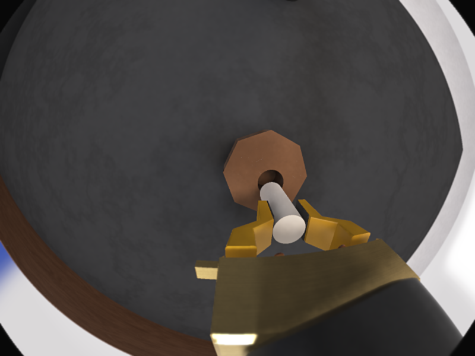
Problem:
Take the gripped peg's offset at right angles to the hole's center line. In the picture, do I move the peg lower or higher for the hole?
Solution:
Move it higher in the picture.
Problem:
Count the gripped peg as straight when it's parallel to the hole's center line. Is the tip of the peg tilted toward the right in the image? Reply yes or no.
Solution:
yes
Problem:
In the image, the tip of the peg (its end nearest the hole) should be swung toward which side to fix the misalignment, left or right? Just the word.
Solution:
left
